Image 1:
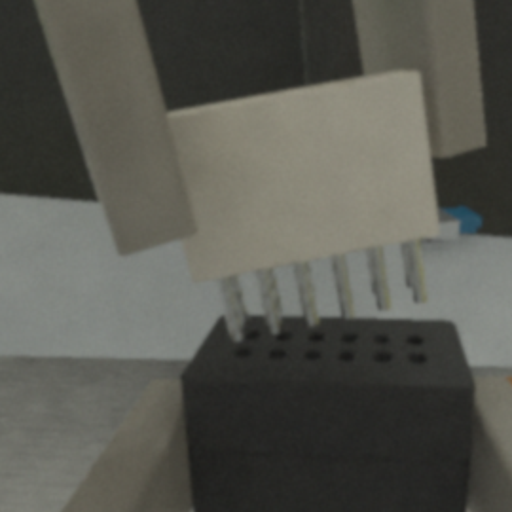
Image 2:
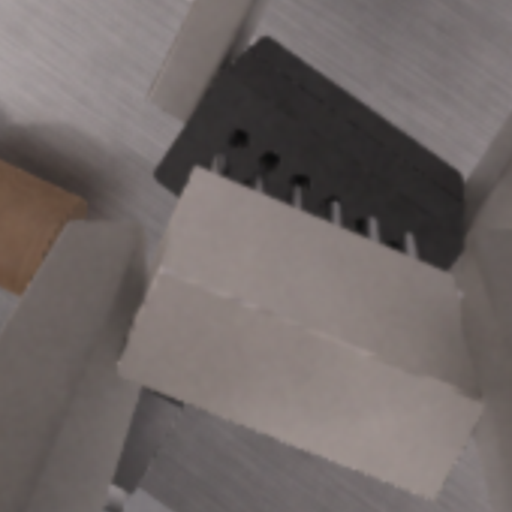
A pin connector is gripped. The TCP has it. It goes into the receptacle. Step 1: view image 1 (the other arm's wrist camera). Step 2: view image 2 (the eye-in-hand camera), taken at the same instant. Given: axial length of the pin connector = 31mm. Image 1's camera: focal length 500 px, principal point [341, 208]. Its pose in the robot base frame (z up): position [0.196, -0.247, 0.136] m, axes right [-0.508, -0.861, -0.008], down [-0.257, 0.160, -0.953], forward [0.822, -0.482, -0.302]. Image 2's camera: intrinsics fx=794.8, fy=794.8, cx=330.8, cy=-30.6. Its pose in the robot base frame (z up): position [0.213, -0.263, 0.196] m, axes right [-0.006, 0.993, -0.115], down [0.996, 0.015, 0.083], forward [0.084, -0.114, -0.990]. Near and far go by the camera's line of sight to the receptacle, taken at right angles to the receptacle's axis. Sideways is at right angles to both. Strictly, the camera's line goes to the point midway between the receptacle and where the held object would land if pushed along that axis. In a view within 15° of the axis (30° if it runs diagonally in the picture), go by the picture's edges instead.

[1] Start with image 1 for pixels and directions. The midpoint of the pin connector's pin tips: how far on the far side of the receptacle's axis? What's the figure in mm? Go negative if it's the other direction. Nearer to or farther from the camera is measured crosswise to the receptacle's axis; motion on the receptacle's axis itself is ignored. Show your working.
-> Image 1: leading end at [329, 309], receptacle at [330, 345]
Image 2: leading end at [306, 218], receptacle at [305, 209]
Let g be the gap along the axis, d the offset away from image 1's camera, and s the offset to the right in image 1
s ≈ -0.2 mm
In image 1 it looks 4.9 mm out along the axis: 0.87 g + 0.5 d = 4.9
In image 2 it looks 0.9 mm out along the axis: 0.44 g + 0.89 d - 0.11 s = 0.9
Solving: g = 7.1 mm, d = -2.5 mm
Answer: -2.5
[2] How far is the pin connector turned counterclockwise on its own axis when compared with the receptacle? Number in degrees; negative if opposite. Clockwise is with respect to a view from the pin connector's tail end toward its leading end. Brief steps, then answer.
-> Across its leading end, its midline runs from [240, 327] to [416, 292]
Matched to the receptacle, that would run from [243, 320] to [418, 298]
So it's rolled about 9° counterclockwise
Answer: +9
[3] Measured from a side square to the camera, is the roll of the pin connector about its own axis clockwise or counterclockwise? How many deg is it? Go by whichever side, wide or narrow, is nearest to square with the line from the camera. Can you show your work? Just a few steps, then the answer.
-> Across its leading end, its midline runs from [240, 327] to [416, 292]
Square to the camera, that would run from [240, 328] to [415, 291]
So it's rolled about 1° clockwise
Answer: Clockwise, 1°
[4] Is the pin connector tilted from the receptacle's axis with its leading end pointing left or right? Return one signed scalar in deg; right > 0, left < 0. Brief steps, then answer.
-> Leading end at [329, 309]
30 mm back along its center line: [286, 97]
If it were straight, that would be at [327, 93]
The difference has a component of 40.4 px left
At about 7.96 px/mm, that's 40.4 / 7.96 = 5.1 mm
Its tail end leans asin(5.1 / 30) = 10° that way, so its leading end points right
Answer: +10
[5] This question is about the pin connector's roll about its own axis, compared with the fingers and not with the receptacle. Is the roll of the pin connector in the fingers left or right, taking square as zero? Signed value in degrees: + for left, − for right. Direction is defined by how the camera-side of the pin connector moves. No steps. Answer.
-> +23
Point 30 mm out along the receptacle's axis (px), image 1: [329, 146]
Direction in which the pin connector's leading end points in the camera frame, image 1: [0.17, 0.94, 0.28]
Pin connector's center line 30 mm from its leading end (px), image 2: [302, 385]
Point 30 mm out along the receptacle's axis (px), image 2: [250, 340]
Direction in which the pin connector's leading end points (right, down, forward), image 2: [-0.02, -0.18, 0.98]
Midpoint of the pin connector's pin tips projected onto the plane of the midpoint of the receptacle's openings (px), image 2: [315, 195]
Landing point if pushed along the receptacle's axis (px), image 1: [329, 354]
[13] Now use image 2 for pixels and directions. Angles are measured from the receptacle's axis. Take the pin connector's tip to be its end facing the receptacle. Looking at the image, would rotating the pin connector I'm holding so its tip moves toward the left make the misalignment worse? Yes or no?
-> Yes
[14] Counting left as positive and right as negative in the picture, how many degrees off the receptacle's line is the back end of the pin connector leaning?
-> -10°
